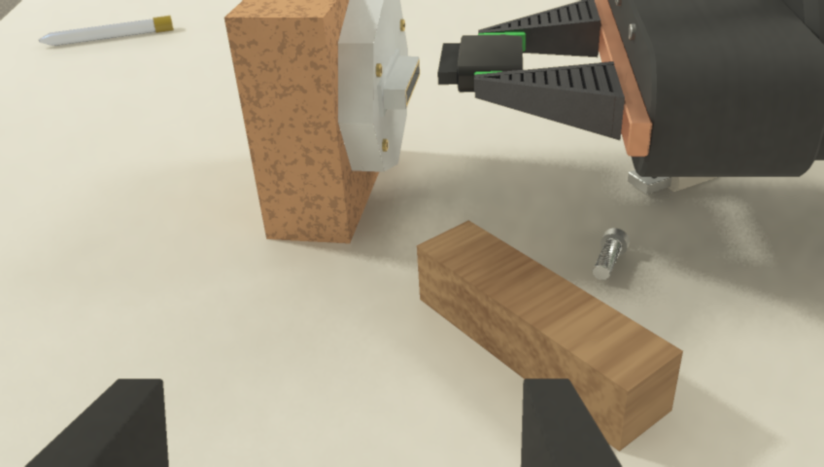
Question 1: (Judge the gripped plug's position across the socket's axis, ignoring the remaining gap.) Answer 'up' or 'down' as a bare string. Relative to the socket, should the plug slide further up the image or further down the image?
down
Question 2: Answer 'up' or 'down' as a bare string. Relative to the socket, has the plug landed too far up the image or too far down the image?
up
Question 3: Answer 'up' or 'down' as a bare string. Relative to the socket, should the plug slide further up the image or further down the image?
down
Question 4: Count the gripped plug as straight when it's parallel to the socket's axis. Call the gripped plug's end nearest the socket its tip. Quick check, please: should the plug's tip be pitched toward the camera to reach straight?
No
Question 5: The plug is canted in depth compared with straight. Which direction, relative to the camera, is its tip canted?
Toward the camera
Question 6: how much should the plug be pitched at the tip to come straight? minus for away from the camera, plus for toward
-4°
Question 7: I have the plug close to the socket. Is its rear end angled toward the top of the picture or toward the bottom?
Top
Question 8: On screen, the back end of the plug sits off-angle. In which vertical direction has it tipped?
Up
